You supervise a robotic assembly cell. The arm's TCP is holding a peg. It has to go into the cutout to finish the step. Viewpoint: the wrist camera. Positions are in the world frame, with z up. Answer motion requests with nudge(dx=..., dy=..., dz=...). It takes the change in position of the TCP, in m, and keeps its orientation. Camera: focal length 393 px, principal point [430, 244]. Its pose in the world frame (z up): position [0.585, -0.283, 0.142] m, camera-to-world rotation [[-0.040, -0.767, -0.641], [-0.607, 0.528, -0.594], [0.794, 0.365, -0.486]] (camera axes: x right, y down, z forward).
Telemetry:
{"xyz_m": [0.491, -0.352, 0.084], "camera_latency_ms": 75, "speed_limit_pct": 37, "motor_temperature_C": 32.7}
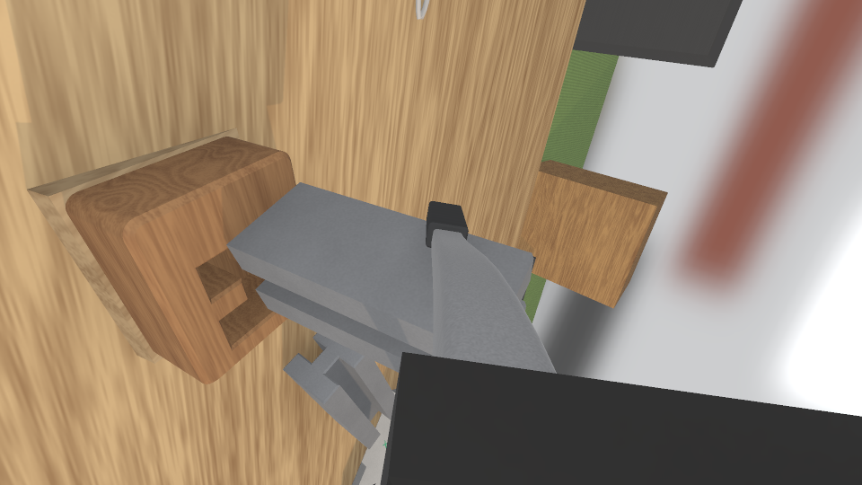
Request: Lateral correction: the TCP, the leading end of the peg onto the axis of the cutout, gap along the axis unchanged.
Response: nudge(dx=-0.006, dy=0.012, dz=0.002)
